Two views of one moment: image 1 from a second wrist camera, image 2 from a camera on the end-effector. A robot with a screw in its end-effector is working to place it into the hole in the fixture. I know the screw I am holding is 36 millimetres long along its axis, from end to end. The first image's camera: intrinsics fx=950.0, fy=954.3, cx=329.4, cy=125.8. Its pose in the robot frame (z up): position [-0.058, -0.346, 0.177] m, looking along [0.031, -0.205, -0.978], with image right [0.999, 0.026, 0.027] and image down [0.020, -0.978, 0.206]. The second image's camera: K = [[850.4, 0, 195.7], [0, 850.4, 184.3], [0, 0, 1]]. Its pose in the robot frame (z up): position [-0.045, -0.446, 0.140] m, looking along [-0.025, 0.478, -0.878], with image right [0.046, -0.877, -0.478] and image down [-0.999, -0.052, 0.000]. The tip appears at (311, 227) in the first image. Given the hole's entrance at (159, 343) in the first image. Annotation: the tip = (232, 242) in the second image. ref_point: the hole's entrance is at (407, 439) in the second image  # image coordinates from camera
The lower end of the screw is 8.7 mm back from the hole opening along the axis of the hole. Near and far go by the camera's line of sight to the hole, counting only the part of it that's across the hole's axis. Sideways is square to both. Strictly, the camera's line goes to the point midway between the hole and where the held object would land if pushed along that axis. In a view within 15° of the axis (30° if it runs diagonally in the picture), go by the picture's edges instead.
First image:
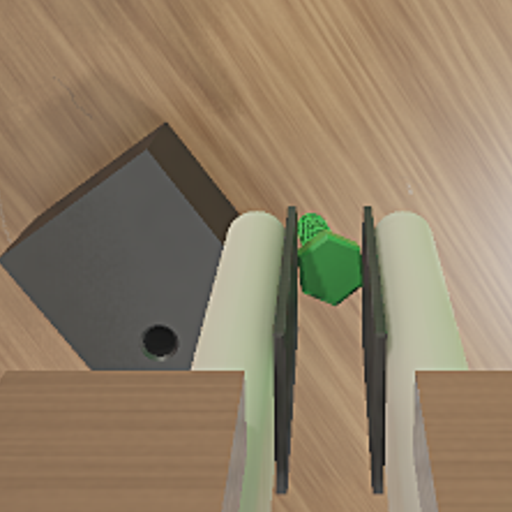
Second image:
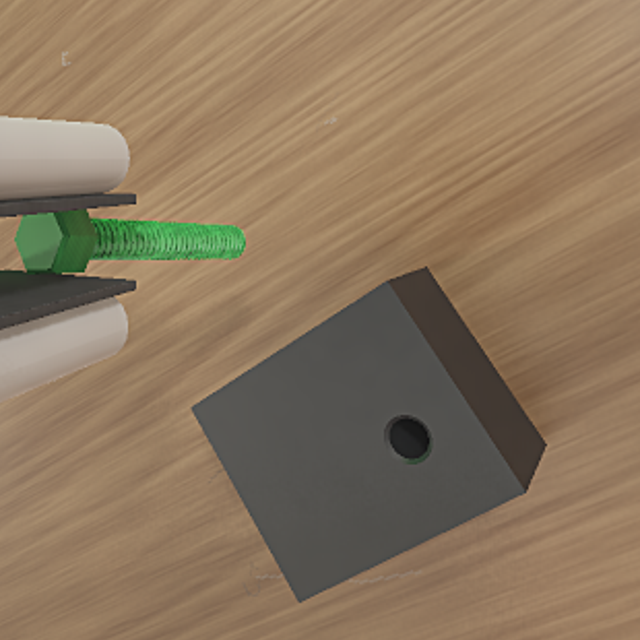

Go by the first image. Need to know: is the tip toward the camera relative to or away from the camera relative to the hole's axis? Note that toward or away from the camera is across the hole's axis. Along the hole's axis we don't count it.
toward
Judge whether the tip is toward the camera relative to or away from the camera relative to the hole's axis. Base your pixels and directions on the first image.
toward
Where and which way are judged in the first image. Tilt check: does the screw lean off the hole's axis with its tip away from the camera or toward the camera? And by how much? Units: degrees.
away, 10°
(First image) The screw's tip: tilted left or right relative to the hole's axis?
left
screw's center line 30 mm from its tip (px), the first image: (327, 261)
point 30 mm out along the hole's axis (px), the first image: (127, 433)
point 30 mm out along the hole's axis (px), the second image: (334, 513)
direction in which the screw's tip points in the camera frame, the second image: [0.62, 0.07, 0.79]
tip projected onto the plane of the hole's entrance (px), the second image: (257, 238)
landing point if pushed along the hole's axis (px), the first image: (311, 211)
